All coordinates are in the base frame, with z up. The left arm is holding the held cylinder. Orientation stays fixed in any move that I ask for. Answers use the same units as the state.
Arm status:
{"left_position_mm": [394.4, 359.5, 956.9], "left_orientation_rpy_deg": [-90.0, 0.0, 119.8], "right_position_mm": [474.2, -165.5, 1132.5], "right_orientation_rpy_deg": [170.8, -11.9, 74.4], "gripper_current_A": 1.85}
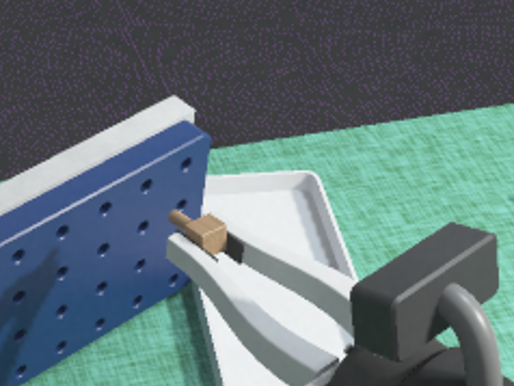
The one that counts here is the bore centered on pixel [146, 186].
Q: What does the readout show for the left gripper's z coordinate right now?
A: 956.9
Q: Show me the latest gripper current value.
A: 1.85 A
